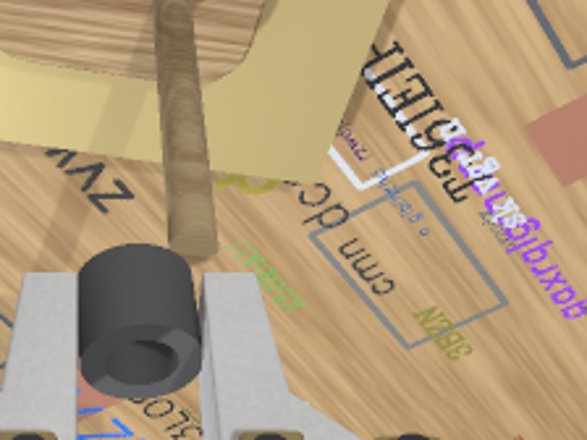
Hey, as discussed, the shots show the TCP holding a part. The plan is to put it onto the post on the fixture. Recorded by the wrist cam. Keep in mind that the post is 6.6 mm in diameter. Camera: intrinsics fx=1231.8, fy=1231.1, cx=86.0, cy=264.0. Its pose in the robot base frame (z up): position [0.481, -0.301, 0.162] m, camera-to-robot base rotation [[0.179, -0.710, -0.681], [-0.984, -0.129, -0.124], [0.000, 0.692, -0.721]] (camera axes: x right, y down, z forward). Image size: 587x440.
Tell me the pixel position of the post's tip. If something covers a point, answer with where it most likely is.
(193, 248)

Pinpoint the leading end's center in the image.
(133, 281)

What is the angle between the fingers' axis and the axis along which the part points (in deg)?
5

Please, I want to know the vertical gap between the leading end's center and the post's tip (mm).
5

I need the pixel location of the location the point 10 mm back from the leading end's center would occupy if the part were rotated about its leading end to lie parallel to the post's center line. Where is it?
(135, 338)

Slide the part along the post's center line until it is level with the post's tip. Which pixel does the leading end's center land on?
(132, 255)

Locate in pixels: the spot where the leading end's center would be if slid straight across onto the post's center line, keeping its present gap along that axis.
(196, 274)

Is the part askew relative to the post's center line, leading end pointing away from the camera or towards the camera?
Towards

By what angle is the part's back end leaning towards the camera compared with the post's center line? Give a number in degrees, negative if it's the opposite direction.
-5

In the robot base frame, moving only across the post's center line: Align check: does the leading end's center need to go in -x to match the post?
No

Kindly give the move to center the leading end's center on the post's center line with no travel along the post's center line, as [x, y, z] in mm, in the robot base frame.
[2.8, -7.7, 0.0]

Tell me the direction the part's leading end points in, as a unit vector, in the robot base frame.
[0.07, 0.07, -1.00]

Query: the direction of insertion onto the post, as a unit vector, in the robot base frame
[0.00, 0.00, -1.00]
